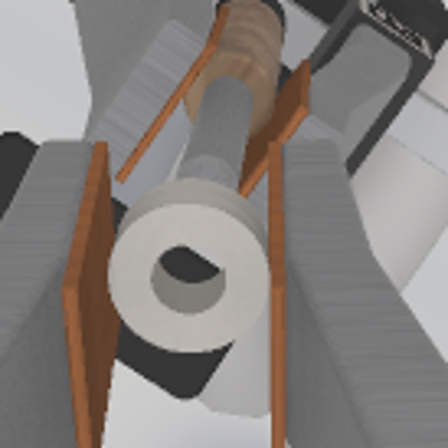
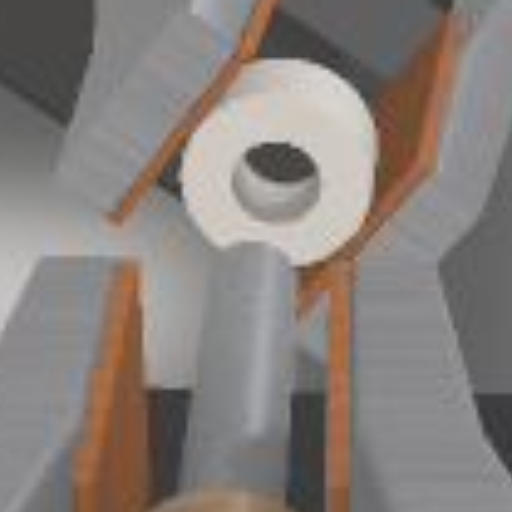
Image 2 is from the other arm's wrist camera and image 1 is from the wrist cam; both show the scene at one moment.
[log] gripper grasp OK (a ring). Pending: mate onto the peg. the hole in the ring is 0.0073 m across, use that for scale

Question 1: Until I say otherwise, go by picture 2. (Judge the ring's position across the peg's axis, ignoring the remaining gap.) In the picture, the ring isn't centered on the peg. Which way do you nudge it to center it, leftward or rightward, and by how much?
Leftward, 1.1 mm
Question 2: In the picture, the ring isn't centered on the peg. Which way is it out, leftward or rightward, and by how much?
Rightward, 1.1 mm
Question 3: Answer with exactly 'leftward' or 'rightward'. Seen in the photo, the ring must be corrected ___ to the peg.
leftward
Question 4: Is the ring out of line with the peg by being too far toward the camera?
Yes
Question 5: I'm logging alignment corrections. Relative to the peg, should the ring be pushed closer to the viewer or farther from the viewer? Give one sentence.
It should be pushed farther from the viewer.
